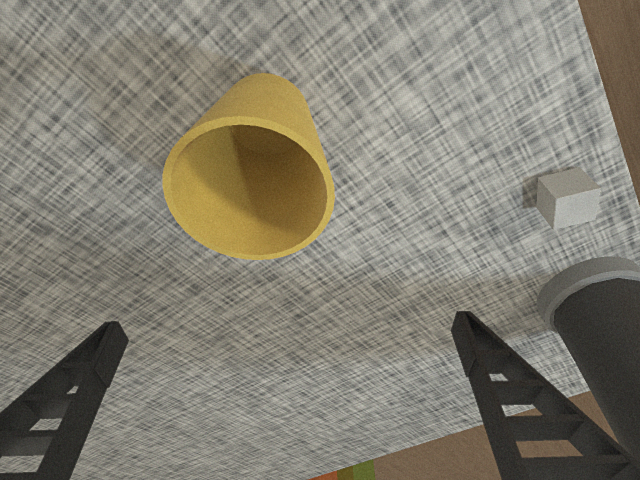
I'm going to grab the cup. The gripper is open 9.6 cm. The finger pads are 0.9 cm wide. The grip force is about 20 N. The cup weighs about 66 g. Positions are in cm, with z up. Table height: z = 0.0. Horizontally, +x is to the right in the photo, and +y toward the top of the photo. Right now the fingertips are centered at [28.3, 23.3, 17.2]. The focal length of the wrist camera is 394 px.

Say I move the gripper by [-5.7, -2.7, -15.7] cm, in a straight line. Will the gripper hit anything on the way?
Yes

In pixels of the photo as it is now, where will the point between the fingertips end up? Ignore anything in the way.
[211, 154]

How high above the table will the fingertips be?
1.4 cm
